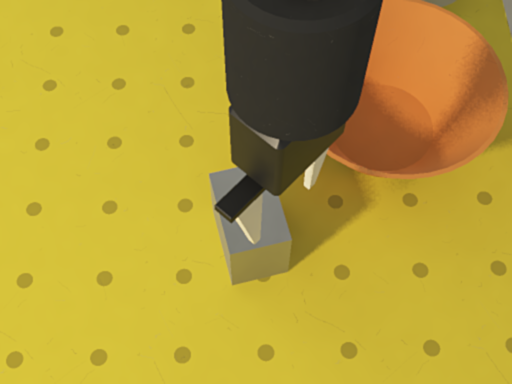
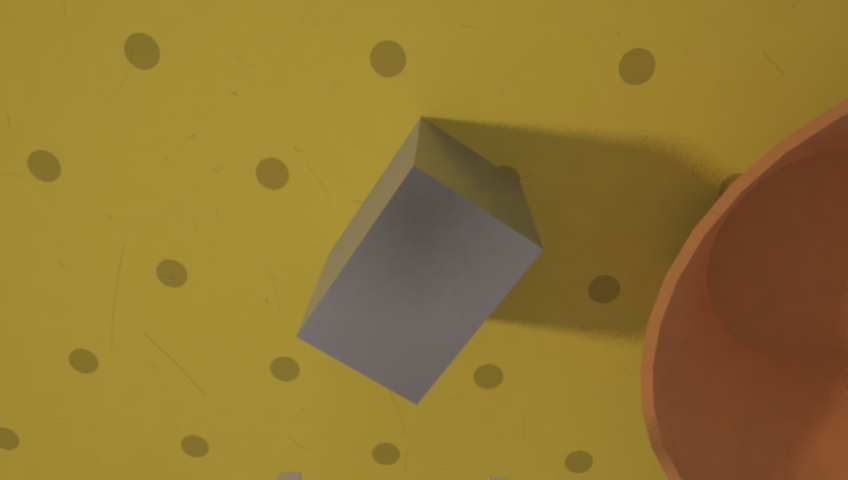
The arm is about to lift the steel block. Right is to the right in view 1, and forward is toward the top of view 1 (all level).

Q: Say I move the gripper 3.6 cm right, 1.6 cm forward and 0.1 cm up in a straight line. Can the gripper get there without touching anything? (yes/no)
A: yes
